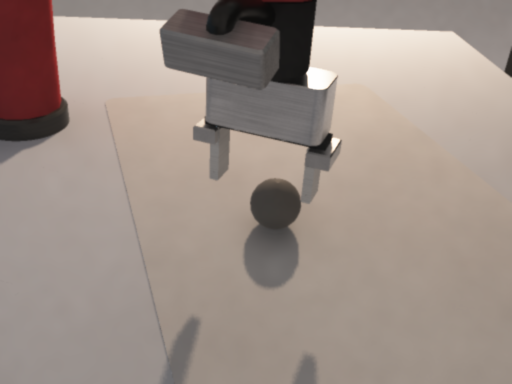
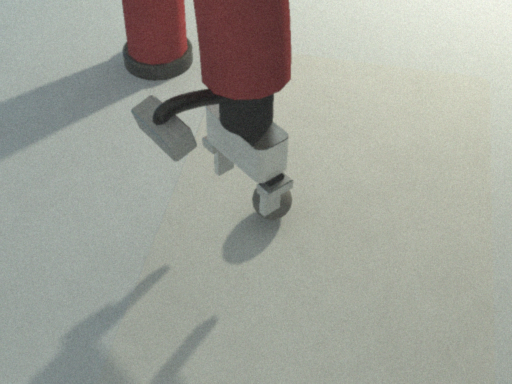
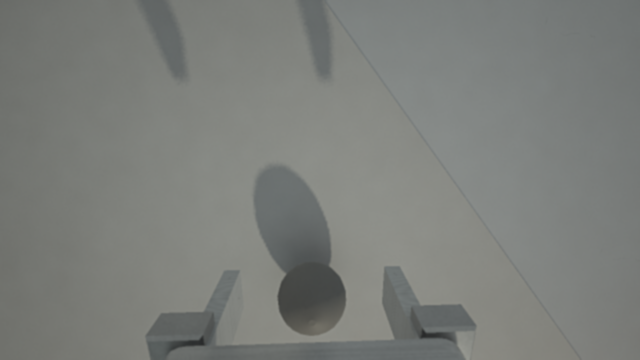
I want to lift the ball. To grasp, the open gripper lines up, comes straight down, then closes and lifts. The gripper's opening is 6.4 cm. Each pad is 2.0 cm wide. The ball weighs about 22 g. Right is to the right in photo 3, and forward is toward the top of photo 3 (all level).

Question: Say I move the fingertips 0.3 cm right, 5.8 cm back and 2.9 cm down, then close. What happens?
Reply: A finger catches its edge, and pushes it aside.

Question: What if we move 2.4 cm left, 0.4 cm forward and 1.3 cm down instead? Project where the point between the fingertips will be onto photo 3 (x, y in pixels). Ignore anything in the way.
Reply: [265, 263]

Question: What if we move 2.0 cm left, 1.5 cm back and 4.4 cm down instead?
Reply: [279, 262]
